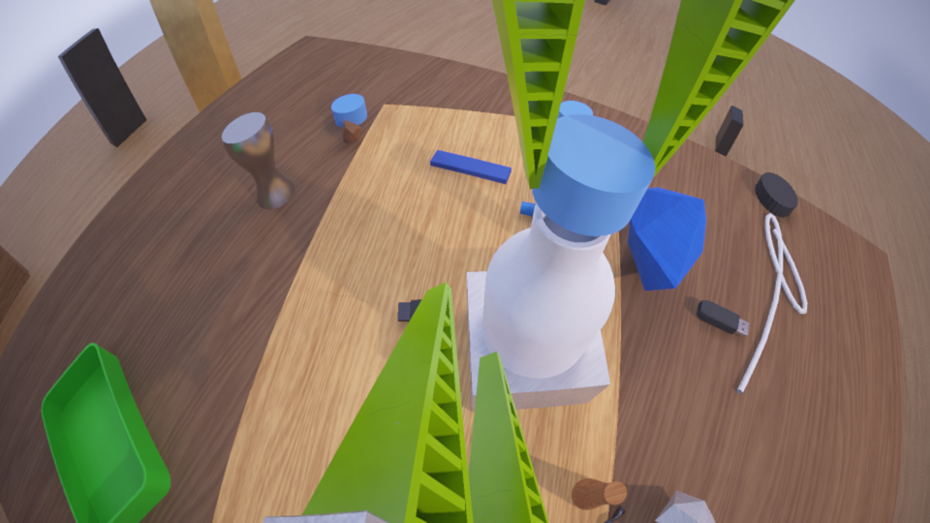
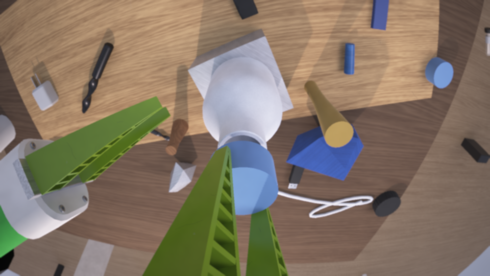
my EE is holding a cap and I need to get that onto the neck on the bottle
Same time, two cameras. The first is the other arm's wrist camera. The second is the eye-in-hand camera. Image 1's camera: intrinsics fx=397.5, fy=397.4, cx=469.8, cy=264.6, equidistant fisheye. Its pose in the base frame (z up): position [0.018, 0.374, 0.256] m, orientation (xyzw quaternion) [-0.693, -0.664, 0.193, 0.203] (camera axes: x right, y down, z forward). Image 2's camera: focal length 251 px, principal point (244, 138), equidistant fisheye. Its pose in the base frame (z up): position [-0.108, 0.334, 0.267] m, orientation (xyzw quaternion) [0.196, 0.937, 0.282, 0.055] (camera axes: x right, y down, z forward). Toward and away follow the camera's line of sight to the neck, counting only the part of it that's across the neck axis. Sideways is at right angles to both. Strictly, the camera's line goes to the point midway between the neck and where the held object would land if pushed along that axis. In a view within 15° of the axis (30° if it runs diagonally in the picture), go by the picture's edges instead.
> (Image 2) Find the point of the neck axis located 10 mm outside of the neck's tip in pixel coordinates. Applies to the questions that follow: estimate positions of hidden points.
(242, 162)

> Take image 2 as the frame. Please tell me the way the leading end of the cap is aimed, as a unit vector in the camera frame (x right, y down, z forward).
[-0.03, -0.59, 0.81]

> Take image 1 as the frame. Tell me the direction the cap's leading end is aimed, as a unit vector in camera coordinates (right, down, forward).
[-0.06, 0.54, 0.84]

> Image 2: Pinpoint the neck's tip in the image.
(242, 152)

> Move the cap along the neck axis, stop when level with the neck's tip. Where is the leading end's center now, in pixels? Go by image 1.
(575, 216)

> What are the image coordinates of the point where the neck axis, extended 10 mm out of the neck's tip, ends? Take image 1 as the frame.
(580, 197)

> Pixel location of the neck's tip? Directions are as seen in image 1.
(574, 215)

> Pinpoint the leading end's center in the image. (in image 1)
(583, 194)

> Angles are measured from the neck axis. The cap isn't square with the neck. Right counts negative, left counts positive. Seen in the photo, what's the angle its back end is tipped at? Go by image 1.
-3°

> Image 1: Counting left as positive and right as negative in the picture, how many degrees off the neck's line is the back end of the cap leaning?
-3°

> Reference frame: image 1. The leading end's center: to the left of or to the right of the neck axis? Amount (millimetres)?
right, 0.6 mm

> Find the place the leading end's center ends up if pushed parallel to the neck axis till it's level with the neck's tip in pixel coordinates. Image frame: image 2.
(241, 153)

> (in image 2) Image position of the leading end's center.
(241, 166)

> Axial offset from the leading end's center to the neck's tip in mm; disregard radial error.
12.2 mm

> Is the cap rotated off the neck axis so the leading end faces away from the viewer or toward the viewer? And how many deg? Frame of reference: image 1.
toward, 2°

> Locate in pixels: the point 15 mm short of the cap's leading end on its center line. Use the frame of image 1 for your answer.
(595, 162)
